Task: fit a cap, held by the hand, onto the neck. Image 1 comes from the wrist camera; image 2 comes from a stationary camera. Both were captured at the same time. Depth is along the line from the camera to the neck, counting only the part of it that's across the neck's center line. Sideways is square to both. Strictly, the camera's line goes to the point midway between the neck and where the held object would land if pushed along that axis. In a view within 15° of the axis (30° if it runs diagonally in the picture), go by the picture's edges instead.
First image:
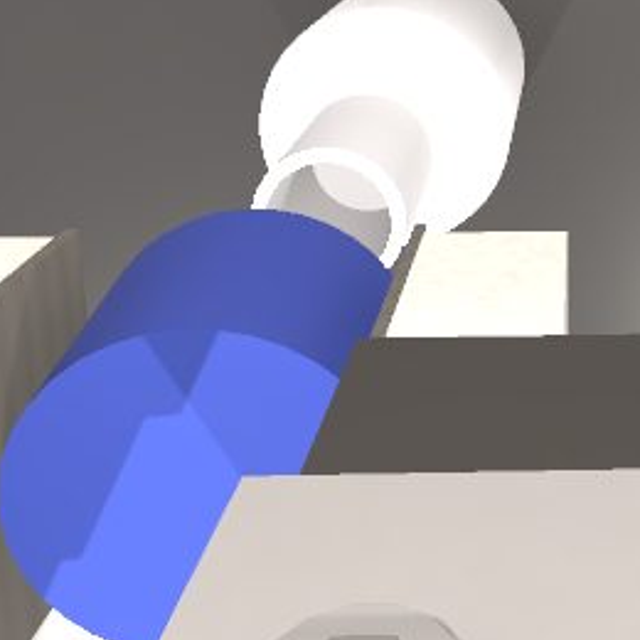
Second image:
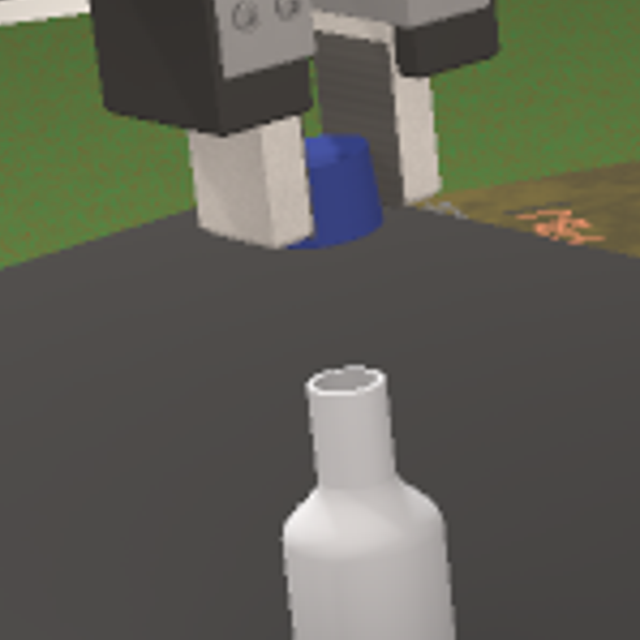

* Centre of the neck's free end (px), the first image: (328, 222)
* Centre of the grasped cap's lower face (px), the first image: (261, 348)
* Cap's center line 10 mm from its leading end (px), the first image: (218, 459)
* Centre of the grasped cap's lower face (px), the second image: (328, 230)
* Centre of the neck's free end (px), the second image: (346, 380)
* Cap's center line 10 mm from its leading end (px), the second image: (315, 170)
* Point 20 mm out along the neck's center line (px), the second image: (332, 263)
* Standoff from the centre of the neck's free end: 27 mm
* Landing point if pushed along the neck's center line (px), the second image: (346, 388)
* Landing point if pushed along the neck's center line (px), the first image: (357, 186)

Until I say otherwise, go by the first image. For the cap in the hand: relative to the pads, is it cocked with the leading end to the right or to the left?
Left

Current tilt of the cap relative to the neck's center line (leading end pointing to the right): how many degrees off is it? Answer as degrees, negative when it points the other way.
-5.3

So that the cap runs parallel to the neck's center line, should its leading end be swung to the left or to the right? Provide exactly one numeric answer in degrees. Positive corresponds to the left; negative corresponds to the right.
-5.3

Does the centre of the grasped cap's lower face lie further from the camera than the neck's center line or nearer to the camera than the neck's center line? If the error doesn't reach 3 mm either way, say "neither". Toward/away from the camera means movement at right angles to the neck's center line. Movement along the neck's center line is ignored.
Nearer

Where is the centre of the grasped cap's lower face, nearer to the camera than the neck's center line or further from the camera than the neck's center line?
Nearer

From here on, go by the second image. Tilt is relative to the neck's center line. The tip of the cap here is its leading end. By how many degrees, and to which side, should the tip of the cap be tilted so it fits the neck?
5.3° to the left
